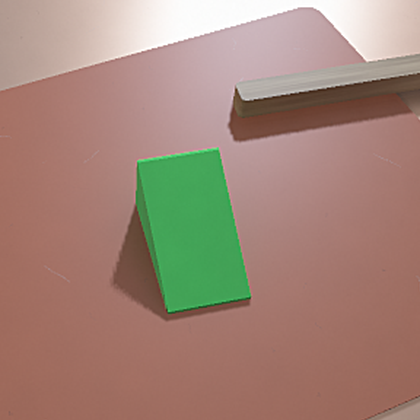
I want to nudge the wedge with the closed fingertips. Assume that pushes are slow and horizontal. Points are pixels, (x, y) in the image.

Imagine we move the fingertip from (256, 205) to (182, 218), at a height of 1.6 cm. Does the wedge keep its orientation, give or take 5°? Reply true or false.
true
